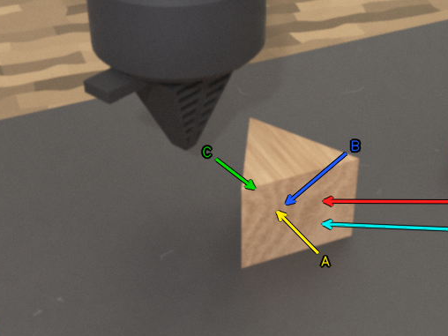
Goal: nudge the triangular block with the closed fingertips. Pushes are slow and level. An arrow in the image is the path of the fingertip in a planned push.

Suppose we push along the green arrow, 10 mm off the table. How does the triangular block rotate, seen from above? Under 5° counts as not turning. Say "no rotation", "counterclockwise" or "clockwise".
clockwise
